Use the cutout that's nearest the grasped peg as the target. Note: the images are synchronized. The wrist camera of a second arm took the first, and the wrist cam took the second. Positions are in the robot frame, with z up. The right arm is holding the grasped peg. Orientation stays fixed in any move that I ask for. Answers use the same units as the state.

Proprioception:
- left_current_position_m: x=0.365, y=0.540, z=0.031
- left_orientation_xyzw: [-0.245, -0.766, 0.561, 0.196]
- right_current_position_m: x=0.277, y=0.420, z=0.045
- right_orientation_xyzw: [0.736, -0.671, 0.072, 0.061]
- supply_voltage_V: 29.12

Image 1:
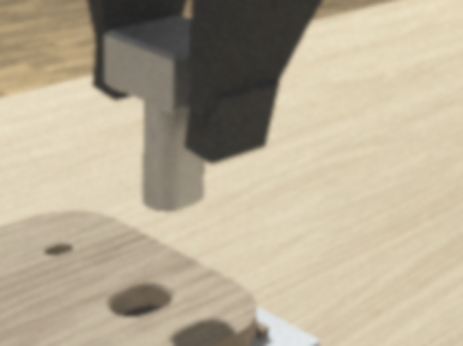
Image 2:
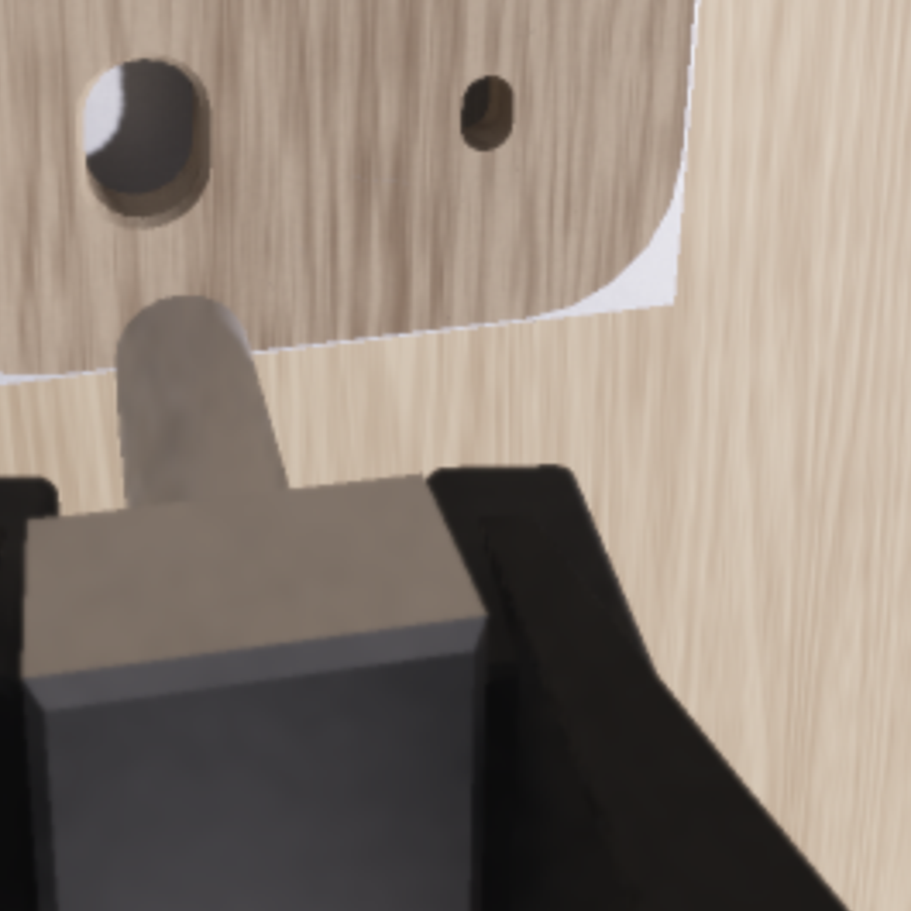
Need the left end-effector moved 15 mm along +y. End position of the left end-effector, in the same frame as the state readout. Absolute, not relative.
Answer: x=0.365, y=0.555, z=0.031
